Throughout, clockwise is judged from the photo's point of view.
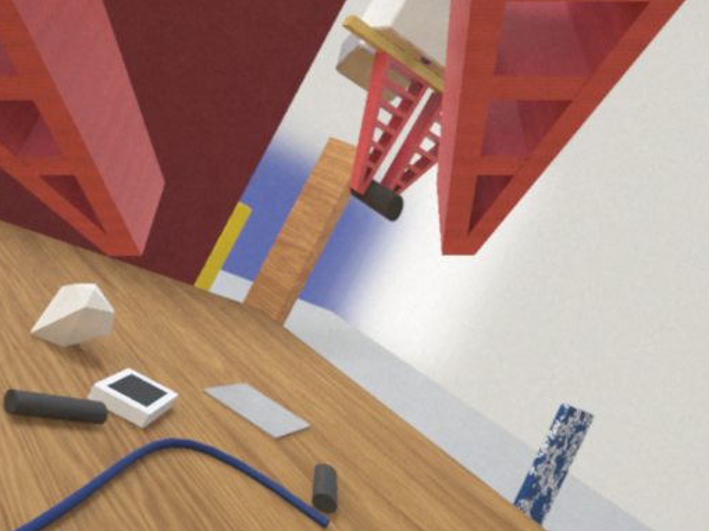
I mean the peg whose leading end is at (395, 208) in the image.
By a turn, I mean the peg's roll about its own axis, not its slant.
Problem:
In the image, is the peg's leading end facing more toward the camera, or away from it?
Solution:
Toward

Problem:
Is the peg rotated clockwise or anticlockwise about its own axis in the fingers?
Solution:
Anticlockwise

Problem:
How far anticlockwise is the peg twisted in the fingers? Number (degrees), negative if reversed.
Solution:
19
